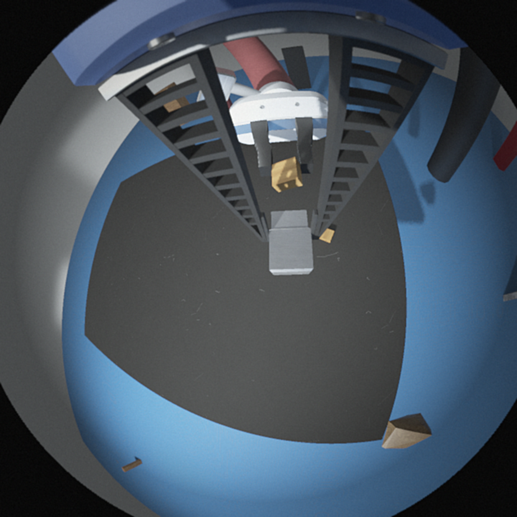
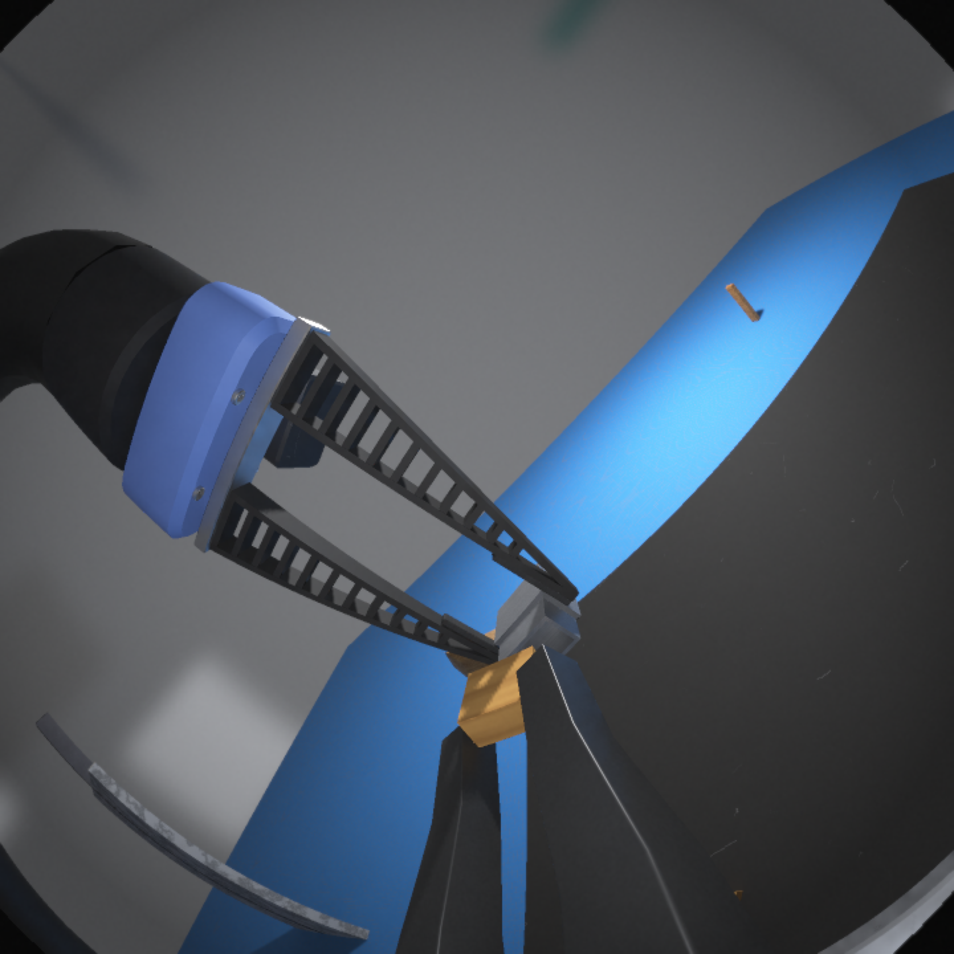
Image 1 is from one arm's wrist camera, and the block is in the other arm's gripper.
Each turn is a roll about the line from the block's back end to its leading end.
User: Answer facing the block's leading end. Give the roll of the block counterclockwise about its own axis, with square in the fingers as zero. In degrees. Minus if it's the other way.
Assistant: +23
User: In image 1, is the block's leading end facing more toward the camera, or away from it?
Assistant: Toward
